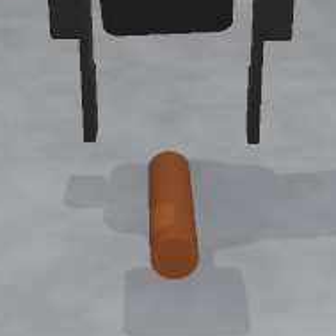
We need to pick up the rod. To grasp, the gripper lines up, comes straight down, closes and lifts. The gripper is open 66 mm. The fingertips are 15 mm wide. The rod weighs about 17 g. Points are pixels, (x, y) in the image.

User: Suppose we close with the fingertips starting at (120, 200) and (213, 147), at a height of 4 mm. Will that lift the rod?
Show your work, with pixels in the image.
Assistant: Way in: clear.
The fingers overlap it by 14 mm from their tips.
They only catch its edge, so the first finger pushes it aside.
Answer: No
